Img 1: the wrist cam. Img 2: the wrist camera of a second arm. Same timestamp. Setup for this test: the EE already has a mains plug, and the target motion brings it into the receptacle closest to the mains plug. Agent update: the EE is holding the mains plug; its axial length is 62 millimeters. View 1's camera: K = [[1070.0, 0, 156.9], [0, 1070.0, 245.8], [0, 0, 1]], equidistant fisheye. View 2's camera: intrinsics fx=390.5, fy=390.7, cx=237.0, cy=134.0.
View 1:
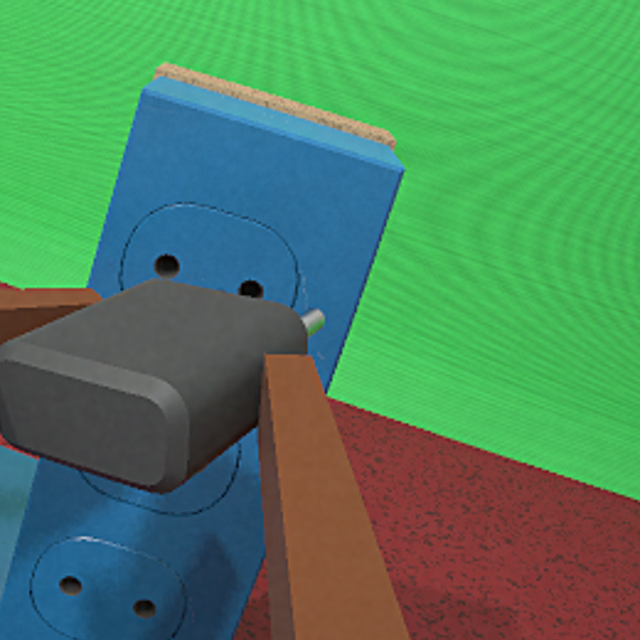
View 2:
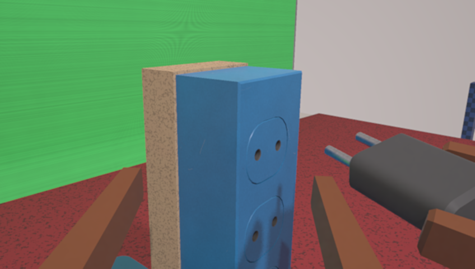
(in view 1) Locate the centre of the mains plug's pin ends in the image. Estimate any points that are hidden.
(268, 308)
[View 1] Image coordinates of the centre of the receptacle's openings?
(208, 279)
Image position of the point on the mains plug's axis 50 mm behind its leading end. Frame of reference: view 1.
(122, 394)
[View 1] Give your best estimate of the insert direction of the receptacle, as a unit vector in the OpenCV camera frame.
[0.11, -0.23, 0.97]
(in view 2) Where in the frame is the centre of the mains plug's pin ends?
(342, 142)
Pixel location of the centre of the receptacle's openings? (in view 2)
(268, 150)
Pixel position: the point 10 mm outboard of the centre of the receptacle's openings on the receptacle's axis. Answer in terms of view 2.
(286, 154)
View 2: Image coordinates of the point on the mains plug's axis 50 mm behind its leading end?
(443, 193)
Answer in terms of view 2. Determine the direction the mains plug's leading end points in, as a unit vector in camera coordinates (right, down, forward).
[-0.51, -0.35, 0.79]
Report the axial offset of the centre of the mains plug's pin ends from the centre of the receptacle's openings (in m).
0.033 m
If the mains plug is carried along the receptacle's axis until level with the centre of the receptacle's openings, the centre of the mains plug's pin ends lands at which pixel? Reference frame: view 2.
(280, 131)
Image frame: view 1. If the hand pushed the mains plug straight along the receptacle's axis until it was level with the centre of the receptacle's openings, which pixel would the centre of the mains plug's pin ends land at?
(270, 265)
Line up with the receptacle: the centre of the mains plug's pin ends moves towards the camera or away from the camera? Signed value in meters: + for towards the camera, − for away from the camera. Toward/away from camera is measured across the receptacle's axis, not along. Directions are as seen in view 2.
0.009
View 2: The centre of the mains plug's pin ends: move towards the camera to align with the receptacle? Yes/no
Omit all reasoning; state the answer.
yes
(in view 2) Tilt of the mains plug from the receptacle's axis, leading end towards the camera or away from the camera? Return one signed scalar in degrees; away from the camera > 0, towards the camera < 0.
20
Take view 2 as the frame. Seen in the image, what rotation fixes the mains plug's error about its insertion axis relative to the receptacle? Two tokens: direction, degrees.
clockwise 13
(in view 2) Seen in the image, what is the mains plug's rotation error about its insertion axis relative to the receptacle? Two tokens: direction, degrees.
anticlockwise 13
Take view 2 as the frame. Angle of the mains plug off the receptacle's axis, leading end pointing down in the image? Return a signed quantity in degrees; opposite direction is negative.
-14
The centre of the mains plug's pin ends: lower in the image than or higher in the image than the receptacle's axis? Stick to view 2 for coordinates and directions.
higher
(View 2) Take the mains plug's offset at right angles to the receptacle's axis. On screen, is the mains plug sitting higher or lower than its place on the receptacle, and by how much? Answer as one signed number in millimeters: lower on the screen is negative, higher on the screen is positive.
+10 mm
